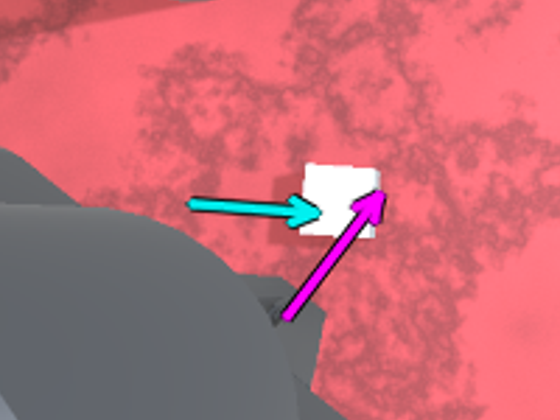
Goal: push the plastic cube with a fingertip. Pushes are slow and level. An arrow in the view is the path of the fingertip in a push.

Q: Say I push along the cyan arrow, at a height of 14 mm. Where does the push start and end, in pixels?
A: From (192, 204) to (314, 213)

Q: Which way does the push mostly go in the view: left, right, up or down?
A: right

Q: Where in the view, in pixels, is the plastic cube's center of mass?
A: (341, 201)

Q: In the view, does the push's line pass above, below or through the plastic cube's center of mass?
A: Below it

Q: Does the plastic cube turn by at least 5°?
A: Yes.
